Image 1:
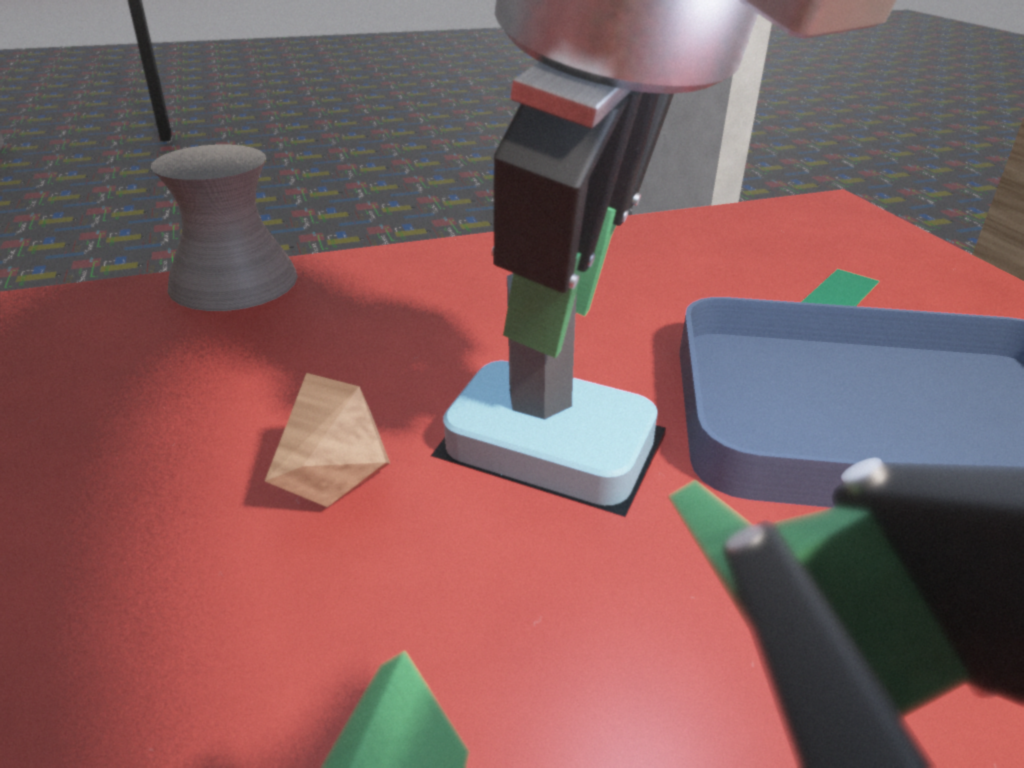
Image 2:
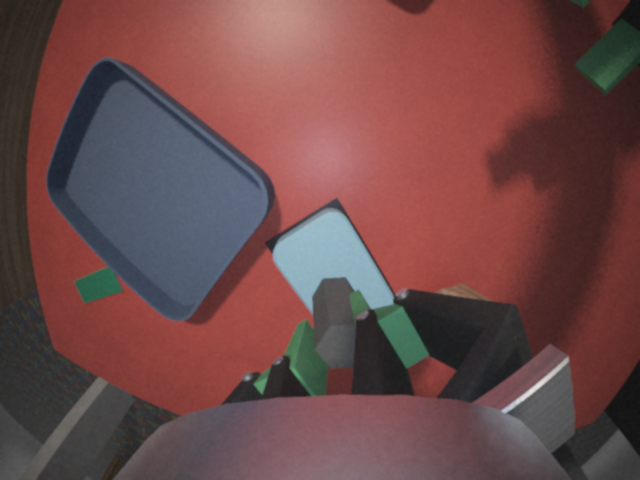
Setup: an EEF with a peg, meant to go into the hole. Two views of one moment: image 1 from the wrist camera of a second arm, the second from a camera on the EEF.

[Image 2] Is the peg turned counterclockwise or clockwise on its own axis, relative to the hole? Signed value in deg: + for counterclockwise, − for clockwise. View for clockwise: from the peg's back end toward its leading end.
0
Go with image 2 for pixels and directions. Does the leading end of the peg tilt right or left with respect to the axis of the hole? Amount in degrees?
0°
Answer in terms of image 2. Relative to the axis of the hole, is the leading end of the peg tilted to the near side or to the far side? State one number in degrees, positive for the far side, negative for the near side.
0
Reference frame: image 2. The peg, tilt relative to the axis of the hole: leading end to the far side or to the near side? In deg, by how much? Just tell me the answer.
0°
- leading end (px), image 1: [540, 397]
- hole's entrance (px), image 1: [540, 397]
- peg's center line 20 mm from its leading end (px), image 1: [540, 358]
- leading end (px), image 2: [334, 295]
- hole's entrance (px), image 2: [334, 295]
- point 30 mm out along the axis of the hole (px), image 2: [339, 319]
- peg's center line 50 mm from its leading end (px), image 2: [344, 341]
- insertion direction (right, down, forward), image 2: [-0.05, -0.25, 0.97]
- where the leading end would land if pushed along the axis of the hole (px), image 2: [334, 295]
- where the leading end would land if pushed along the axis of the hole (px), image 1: [540, 397]
